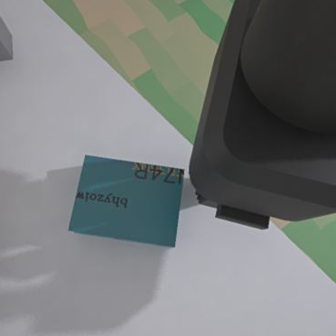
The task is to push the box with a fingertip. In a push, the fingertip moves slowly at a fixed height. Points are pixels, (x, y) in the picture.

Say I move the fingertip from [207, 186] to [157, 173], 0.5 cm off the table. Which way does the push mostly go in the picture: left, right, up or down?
left

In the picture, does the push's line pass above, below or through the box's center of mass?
Above it

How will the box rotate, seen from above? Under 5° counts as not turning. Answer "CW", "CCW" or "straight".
CCW
